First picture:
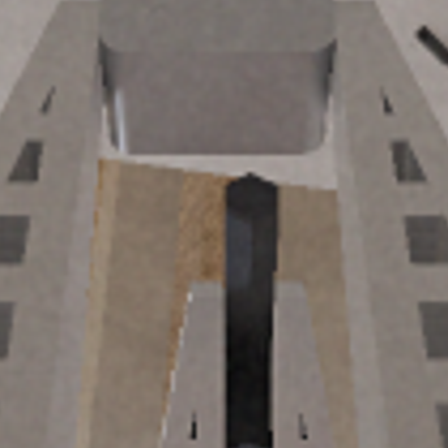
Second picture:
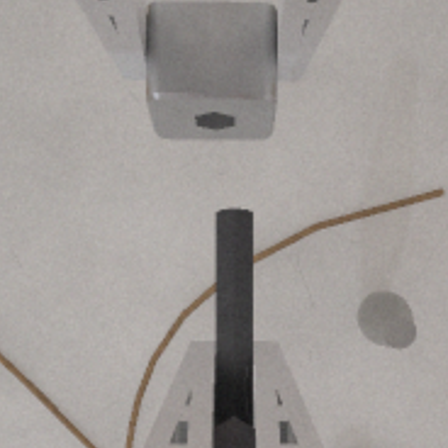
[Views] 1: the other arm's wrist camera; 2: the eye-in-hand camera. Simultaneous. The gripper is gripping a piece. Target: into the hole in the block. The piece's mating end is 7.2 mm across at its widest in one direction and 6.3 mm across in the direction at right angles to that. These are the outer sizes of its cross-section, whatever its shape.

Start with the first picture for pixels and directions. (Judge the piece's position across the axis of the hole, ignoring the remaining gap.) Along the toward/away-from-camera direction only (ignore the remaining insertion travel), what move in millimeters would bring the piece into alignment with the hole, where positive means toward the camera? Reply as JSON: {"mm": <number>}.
{"mm": -2.1}
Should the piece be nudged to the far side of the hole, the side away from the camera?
Yes
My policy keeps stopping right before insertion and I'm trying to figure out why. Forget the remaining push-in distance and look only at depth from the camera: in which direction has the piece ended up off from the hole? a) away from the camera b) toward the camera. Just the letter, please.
b
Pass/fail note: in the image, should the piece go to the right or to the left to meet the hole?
To the left
